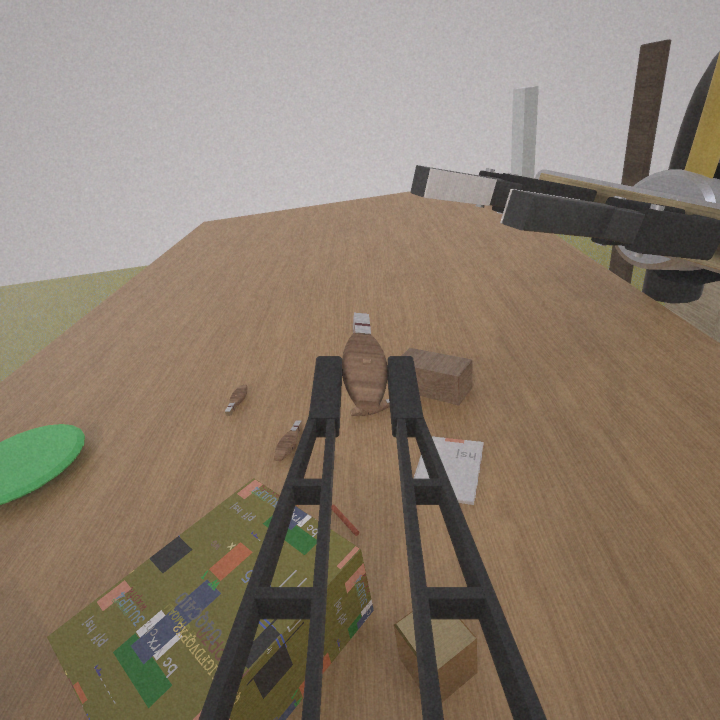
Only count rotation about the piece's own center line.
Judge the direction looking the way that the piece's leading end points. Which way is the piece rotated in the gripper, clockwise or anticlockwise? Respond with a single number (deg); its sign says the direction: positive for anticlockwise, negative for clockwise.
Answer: -7

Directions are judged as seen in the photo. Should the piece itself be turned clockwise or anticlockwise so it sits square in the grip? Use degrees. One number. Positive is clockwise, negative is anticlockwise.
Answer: -7
